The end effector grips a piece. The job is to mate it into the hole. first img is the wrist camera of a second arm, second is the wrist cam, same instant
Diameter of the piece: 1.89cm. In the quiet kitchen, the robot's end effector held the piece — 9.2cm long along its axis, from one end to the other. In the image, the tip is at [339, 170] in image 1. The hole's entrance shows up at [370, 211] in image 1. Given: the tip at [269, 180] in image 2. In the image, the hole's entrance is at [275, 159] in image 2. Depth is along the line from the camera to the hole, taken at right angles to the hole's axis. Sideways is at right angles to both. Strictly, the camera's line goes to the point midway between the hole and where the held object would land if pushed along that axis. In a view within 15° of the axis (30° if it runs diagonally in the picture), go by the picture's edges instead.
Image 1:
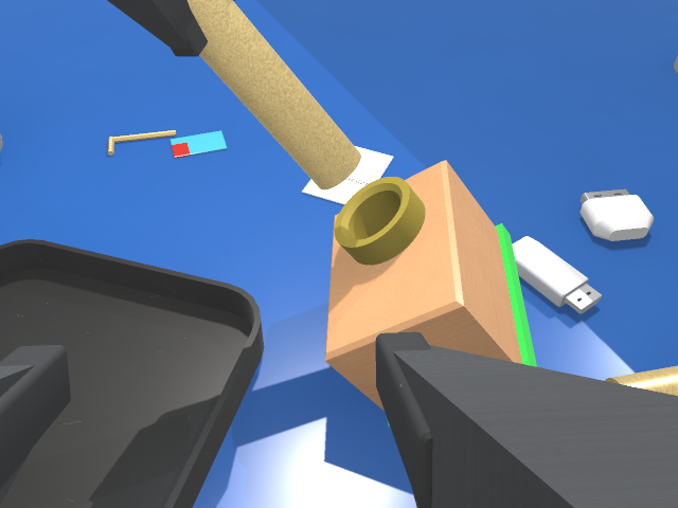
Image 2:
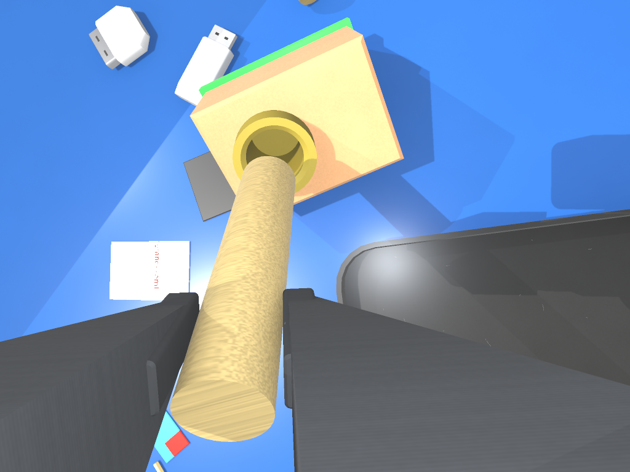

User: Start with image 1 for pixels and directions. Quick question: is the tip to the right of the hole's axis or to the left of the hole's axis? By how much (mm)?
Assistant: right, 1.3 mm
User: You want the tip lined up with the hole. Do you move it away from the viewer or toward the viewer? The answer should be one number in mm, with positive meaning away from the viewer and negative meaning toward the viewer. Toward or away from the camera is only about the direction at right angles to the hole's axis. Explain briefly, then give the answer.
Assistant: Image 1: tip at [339, 170], hole at [370, 211]
Image 2: tip at [269, 180], hole at [275, 159]
Let g be the gap along the axis, d the offset away from image 1's camera, and s the offset to the right in image 1
s ≈ 1.3 mm
In image 1 it looks 18.1 mm out along the axis: 0.84 g + 0.55 d = 18.1
In image 2 it looks -2.1 mm across the axis (right is positive): -0.61 d - 0.79 s = -2.1
Solving: g = 20.4 mm, d = 1.8 mm
Final answer: -1.8
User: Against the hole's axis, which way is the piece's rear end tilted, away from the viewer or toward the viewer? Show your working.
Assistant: Tip at [339, 170]
50 mm back along its center line: [243, 60]
If it were straight, that would be at [246, 64]
The difference has a component of 5.6 px away from the viewer
At about 0.99 px/mm, that's 5.6 / 0.99 = 5.7 mm
Its rear end leans asin(5.7 / 50) = 7° that way, so its tip points toward the viewer
Final answer: away
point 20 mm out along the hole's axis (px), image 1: [339, 175]
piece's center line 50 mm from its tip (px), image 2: [251, 268]
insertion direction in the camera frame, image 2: [-0.08, -0.50, 0.86]
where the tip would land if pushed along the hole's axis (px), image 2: [269, 160]
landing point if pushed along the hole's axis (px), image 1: [371, 206]
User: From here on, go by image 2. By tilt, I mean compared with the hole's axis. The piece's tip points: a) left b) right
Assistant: b
